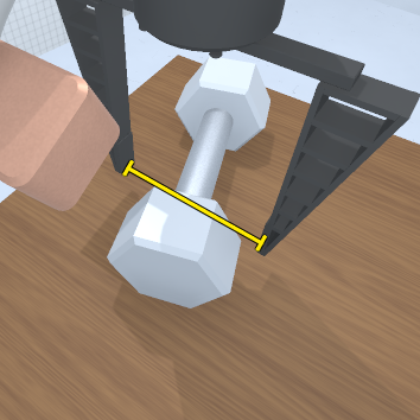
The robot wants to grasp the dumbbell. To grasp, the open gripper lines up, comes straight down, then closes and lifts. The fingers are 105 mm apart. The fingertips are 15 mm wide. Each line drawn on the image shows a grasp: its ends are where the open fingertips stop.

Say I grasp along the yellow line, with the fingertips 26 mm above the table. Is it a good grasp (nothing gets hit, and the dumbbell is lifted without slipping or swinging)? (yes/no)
no
